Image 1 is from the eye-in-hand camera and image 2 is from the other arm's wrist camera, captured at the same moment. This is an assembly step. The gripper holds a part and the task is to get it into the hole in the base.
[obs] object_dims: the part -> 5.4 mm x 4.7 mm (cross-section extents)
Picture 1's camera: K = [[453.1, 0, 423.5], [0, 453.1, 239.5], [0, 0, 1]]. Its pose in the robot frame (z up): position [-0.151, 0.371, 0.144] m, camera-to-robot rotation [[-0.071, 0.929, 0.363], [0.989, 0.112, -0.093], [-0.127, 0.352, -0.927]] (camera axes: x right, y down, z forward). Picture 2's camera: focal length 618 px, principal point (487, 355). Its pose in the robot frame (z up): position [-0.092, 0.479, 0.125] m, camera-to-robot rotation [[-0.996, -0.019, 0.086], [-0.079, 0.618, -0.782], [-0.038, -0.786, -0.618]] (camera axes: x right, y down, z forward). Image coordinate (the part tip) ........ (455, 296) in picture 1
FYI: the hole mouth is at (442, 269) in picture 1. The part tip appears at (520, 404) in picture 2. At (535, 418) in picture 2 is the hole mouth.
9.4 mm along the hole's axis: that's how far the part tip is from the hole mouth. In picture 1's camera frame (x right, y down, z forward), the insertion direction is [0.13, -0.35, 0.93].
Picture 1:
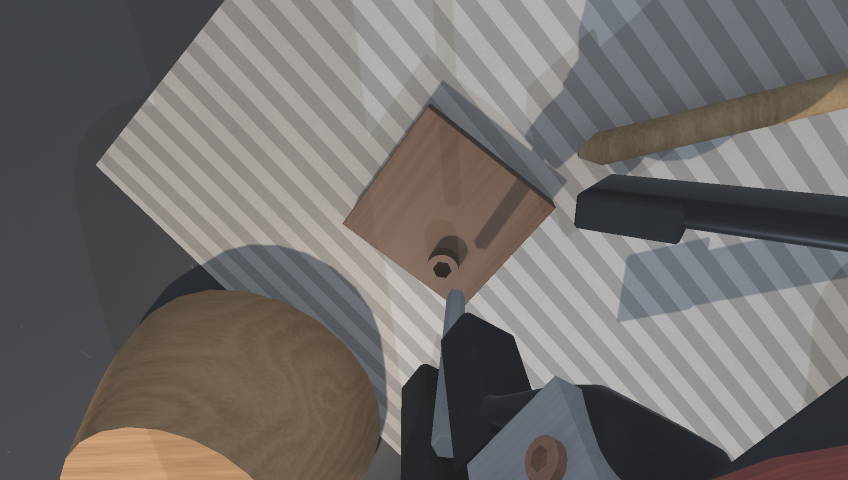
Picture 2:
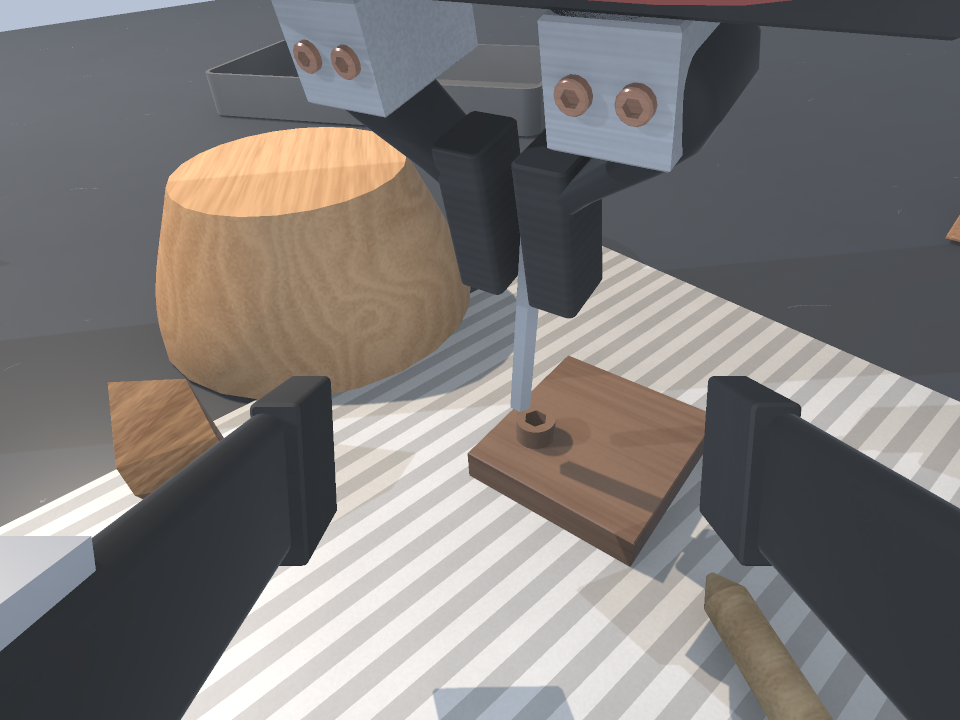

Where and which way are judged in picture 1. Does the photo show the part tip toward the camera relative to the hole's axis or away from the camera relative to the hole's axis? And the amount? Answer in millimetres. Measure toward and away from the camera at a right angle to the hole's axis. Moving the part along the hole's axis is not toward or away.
away, 3.4 mm
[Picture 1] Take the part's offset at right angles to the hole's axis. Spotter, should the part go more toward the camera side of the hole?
Yes
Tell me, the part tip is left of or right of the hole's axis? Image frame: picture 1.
right
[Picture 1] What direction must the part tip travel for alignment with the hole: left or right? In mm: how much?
left, 5.5 mm
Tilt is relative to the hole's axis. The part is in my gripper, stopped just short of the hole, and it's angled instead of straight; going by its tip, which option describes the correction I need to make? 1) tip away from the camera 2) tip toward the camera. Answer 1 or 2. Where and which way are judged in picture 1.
2
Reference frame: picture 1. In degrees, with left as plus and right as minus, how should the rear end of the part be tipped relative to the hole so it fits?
+2°
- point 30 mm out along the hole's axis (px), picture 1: (431, 318)
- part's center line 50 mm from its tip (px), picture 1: (449, 405)
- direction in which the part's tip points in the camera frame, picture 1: [0.09, -0.30, 0.95]
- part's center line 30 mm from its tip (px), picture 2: (527, 302)
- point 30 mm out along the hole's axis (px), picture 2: (536, 322)
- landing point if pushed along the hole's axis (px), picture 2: (520, 432)
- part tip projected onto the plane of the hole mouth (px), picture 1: (457, 282)
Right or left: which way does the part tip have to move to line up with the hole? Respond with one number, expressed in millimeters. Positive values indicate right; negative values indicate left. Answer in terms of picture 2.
+3.8
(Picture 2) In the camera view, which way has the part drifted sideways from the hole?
To the left
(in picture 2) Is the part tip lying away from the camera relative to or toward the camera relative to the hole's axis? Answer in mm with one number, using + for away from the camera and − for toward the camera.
-5.2
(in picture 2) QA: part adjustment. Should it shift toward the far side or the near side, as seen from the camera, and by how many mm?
Far side, 5.2 mm
